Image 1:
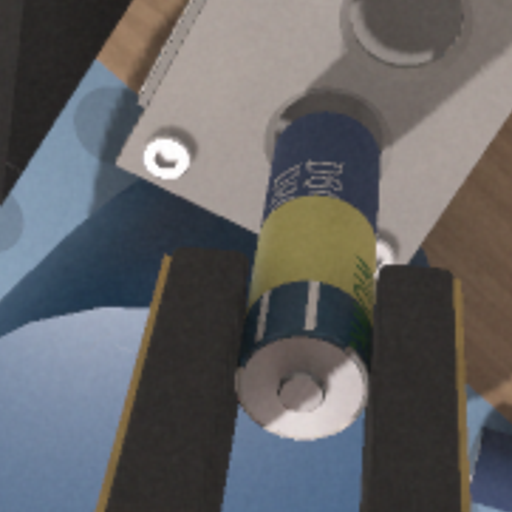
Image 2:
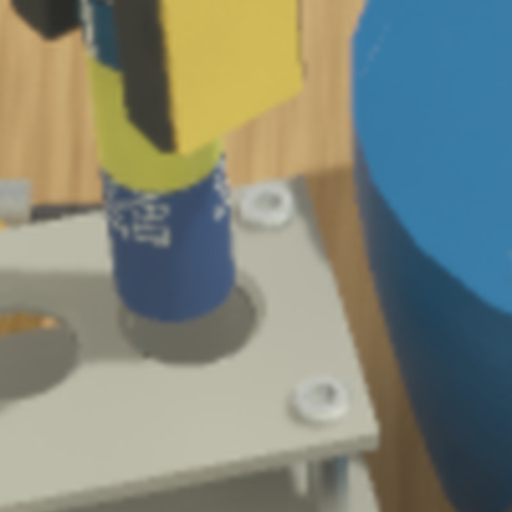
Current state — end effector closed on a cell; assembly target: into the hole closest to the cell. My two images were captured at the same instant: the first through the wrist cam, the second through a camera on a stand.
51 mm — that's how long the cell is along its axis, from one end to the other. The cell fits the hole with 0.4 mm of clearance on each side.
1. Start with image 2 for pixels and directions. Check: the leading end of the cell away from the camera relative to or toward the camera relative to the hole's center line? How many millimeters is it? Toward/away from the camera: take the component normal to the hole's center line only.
0.8 mm toward
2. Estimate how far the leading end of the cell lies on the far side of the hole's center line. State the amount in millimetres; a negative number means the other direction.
-0.8
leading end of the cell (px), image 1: (327, 158)
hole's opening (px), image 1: (328, 145)
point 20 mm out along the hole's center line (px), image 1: (320, 220)
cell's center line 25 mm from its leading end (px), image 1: (316, 259)
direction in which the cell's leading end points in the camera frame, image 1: [-0.01, -0.48, 0.88]
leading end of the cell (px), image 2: (175, 279)
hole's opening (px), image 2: (191, 311)
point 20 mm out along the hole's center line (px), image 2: (178, 195)
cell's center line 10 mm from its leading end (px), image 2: (168, 221)
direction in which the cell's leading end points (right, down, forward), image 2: [0.02, 0.68, 0.73]
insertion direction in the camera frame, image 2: [0.02, 0.68, 0.73]
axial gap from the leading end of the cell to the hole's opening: 6.7 mm
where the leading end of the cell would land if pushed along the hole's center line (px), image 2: (179, 318)
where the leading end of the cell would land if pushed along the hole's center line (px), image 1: (329, 134)
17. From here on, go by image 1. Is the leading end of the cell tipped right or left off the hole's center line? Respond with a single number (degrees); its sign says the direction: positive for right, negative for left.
0
